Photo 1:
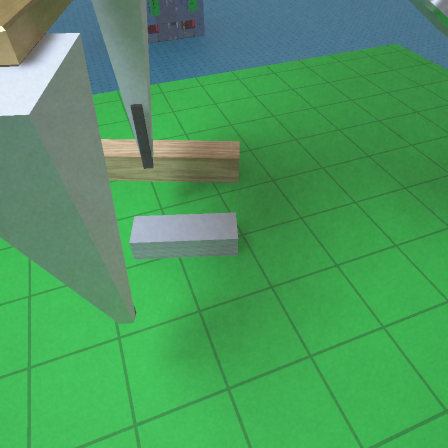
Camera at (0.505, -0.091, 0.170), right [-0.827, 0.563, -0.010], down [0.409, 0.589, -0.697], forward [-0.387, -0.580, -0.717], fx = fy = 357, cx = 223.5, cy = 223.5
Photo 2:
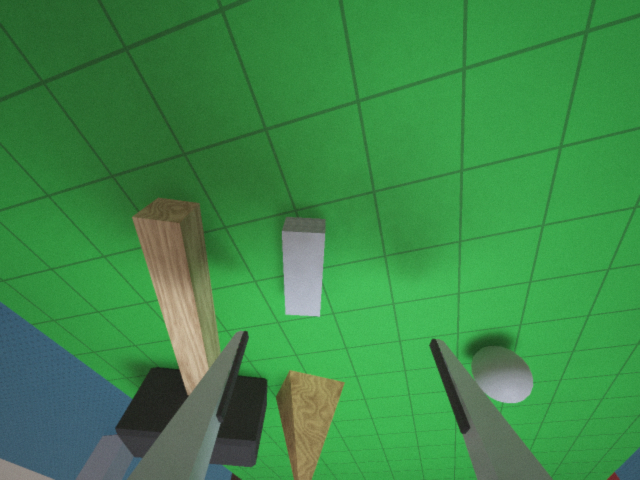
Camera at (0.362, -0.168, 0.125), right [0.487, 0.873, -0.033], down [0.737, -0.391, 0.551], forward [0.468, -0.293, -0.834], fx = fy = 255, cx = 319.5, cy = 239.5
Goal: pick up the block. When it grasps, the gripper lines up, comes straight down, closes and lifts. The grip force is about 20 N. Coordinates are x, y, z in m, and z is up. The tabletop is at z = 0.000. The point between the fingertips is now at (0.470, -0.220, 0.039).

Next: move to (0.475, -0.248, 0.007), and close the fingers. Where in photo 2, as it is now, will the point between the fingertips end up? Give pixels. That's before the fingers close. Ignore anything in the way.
(303, 312)

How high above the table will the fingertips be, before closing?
0.007 m

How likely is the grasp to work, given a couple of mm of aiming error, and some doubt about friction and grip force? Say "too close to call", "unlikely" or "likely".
unlikely
